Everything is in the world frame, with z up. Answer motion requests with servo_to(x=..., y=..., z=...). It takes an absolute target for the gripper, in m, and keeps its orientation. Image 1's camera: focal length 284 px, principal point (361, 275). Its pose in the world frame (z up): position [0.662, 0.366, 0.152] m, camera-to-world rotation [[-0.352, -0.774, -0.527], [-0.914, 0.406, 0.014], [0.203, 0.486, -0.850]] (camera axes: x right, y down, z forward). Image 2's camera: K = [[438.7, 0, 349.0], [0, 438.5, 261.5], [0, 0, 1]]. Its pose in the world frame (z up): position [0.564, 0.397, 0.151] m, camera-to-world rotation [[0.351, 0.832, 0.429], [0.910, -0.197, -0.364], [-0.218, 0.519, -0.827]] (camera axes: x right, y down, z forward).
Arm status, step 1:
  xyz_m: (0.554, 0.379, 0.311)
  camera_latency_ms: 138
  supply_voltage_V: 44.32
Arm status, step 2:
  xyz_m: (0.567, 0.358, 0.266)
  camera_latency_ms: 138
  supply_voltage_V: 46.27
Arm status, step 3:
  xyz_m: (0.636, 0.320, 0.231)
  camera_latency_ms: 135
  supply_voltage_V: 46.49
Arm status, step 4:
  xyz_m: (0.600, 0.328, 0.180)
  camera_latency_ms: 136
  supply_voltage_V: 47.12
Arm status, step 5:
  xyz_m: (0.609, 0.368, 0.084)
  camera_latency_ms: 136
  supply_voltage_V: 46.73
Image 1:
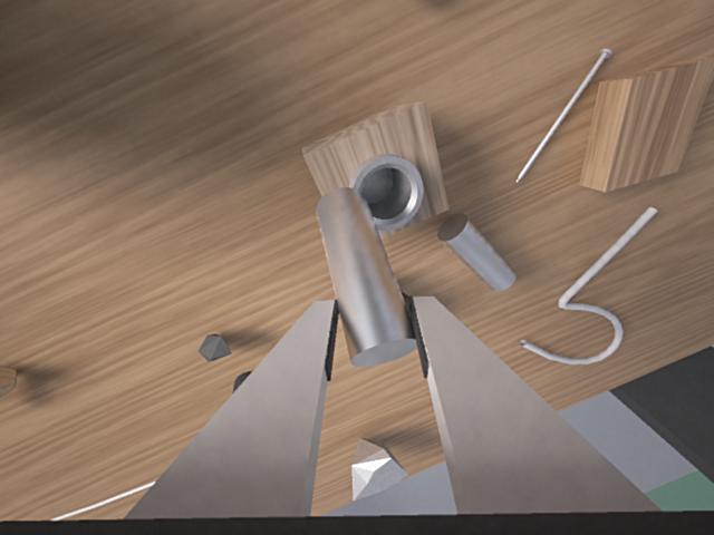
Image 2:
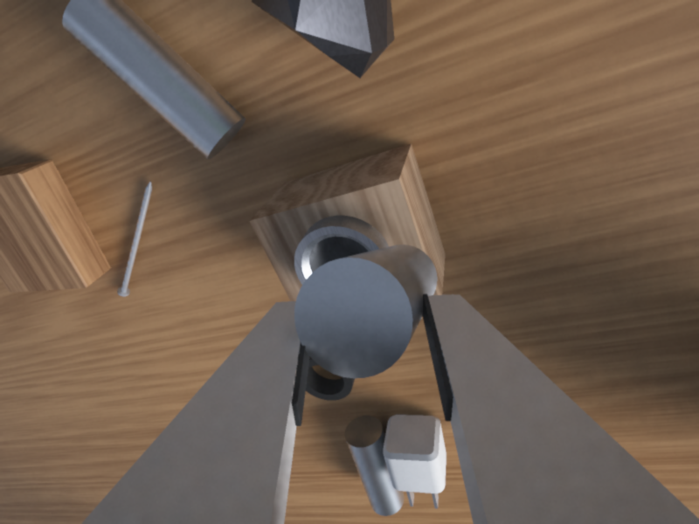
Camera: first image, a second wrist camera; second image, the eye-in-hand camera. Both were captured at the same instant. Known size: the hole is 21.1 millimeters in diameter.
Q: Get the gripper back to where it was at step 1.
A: servo_to(x=0.554, y=0.379, z=0.311)

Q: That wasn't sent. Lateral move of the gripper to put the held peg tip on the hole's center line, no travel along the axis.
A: servo_to(x=0.604, y=0.349, z=0.084)
